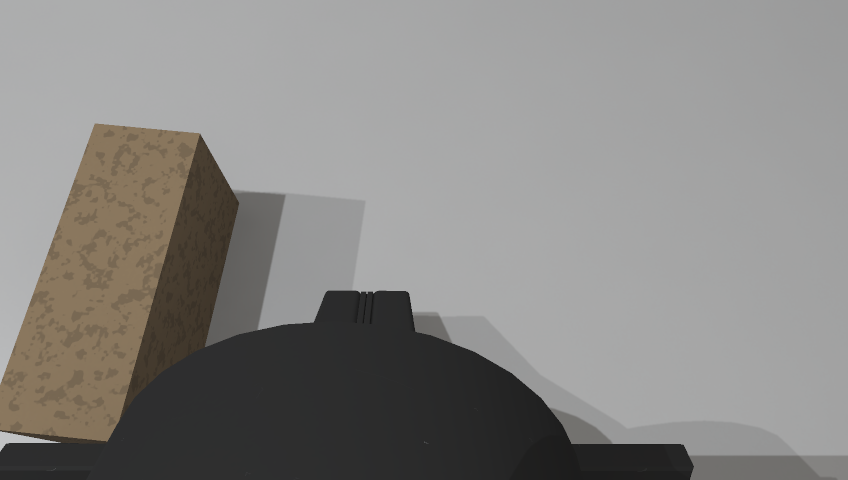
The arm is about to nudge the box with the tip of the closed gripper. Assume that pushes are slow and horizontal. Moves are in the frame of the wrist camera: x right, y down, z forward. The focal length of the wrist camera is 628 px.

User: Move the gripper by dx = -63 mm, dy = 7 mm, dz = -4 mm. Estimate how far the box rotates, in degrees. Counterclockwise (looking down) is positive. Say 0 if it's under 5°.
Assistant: -43

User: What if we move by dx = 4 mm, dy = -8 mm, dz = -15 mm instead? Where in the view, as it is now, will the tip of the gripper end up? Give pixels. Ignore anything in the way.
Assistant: (378, 292)
